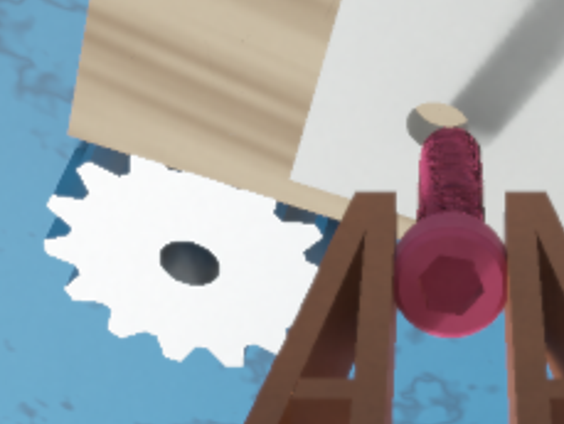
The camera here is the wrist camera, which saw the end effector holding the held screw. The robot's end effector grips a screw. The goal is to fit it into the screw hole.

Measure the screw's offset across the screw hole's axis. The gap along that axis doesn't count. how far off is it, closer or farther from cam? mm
farther, 1.0 mm
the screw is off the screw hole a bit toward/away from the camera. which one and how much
away, 1.0 mm
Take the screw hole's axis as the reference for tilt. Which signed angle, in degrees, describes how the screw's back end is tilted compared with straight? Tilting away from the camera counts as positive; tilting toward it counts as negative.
-25°
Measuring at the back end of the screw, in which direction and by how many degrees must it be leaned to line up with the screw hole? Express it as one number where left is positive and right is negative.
+4°
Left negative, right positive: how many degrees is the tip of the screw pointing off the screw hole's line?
-4°
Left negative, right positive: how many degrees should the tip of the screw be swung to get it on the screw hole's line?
4°
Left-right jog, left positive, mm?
1.8 mm
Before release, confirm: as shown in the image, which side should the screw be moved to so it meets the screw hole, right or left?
Left
